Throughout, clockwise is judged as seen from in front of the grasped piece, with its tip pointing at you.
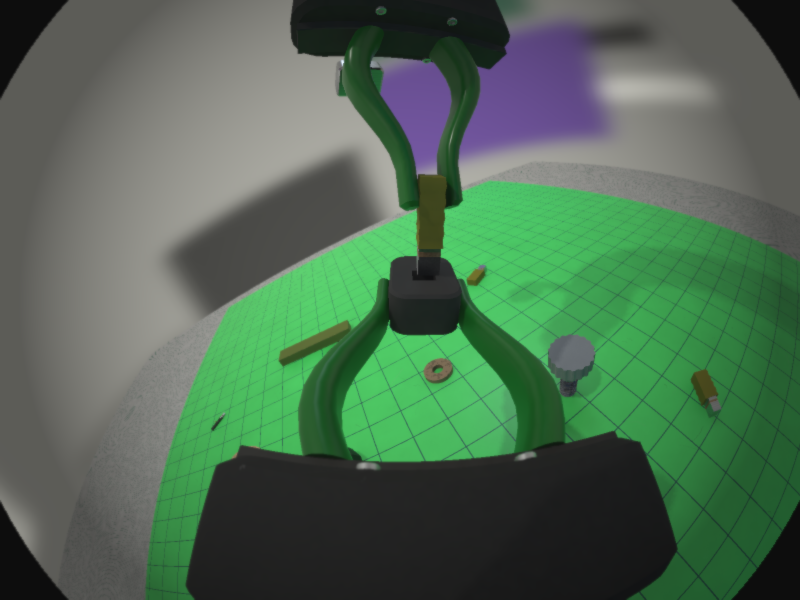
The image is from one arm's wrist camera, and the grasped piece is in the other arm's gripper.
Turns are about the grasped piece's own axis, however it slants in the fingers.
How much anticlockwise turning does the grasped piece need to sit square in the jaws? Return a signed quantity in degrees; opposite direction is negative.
-16
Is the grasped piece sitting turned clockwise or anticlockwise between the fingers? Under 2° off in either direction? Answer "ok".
anticlockwise
